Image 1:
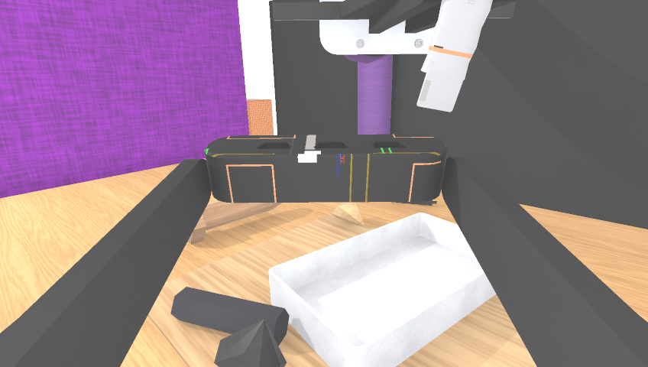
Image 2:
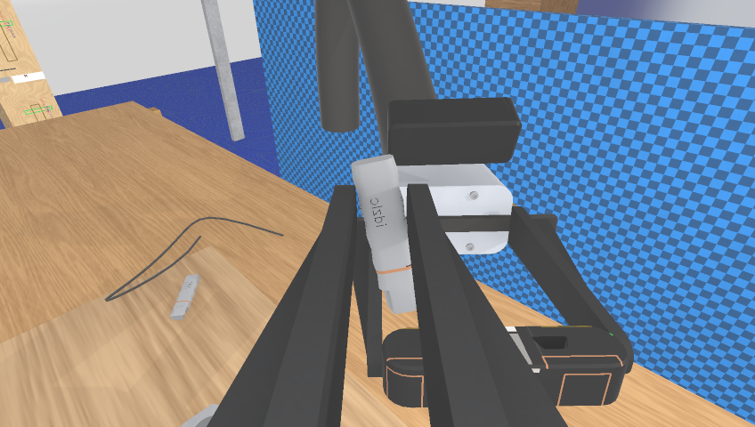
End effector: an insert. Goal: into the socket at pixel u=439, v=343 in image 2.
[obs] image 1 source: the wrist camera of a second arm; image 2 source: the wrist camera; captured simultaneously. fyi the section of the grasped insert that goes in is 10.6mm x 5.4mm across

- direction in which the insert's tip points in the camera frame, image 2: [0.20, 0.91, 0.37]
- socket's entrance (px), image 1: [388, 144]

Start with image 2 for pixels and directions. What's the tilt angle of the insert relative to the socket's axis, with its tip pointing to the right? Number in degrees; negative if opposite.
10.6

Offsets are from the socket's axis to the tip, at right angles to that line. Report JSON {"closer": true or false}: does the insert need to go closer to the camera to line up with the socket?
{"closer": true}

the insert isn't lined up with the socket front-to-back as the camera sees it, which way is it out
back, away from the camera
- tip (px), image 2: [404, 307]
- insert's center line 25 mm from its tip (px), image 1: [463, 11]
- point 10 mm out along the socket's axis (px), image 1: [391, 112]
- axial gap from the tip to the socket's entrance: 12 mm
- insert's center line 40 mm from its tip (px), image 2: [378, 188]
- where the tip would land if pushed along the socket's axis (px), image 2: [403, 338]
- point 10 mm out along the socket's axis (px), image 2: [441, 317]
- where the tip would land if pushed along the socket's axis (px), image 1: [426, 146]
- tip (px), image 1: [431, 106]

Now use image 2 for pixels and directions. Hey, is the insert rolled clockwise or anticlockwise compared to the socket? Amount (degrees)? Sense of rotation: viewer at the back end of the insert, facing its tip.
anticlockwise, 0.3°

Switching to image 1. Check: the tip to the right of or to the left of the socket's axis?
right

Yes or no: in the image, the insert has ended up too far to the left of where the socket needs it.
No
